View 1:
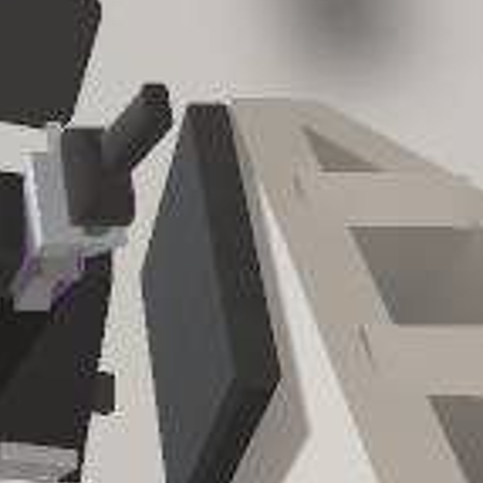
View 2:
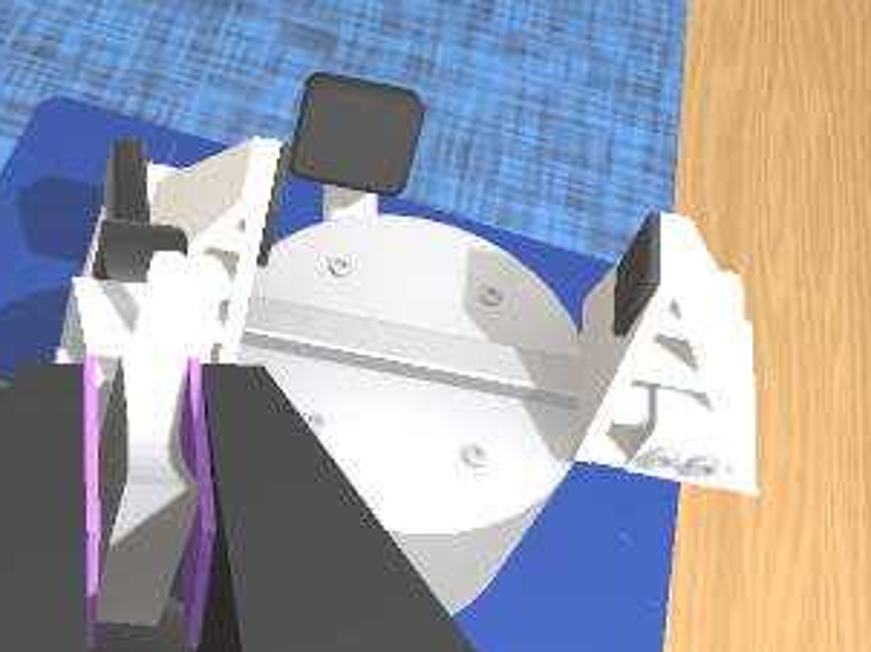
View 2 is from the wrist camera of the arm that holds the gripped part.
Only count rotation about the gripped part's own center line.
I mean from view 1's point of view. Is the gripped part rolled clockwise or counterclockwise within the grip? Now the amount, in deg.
8 deg counterclockwise
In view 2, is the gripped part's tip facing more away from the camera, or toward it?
away
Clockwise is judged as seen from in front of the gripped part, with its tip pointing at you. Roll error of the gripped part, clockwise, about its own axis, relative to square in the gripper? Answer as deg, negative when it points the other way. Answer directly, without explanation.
-8
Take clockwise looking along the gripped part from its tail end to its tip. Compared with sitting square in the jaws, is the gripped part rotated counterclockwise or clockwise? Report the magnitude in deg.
8 deg clockwise
